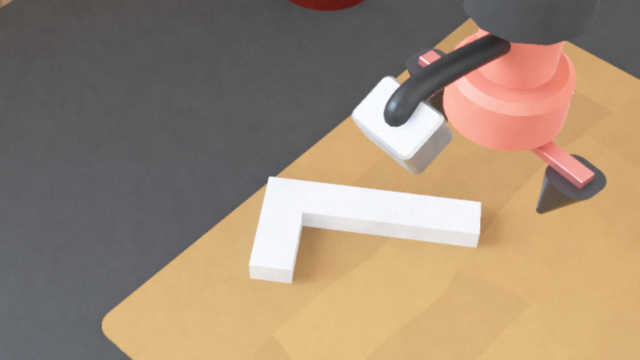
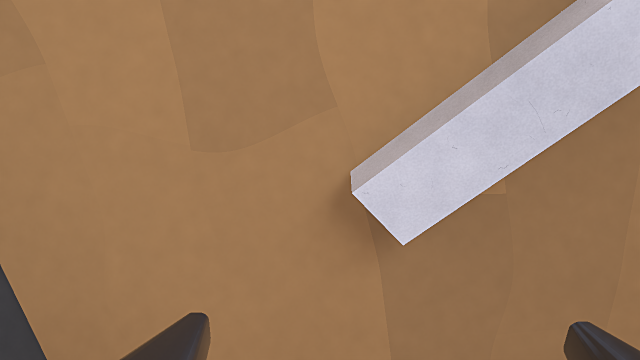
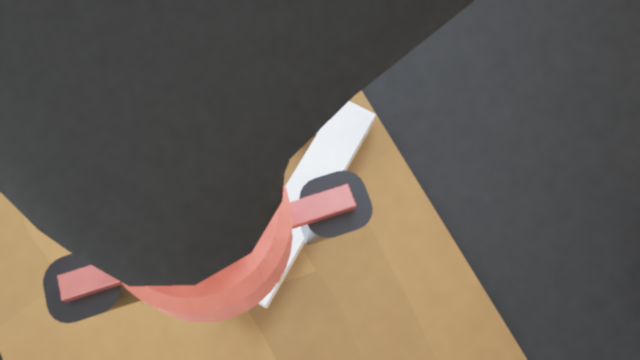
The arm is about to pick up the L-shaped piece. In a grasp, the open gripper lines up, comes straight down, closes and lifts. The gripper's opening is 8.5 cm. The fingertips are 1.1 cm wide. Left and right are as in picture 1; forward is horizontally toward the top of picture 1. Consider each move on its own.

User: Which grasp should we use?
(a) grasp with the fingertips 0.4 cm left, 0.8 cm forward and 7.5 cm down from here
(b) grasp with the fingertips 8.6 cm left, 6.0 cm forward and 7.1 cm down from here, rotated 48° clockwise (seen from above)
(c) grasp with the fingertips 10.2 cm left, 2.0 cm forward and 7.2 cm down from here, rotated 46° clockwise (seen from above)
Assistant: (c)

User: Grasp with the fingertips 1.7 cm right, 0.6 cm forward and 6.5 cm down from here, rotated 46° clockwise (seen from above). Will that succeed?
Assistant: No.

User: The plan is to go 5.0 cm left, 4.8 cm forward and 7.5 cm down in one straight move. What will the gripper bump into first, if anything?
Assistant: The L-shaped piece

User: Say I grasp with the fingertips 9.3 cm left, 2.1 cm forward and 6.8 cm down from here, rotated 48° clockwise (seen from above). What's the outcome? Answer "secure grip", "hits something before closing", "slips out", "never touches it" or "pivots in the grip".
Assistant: secure grip

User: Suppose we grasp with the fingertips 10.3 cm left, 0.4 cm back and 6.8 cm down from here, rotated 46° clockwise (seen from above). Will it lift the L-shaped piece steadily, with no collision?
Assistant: Yes

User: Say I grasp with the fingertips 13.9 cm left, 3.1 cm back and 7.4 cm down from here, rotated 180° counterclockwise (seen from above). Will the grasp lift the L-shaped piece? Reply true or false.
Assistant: false
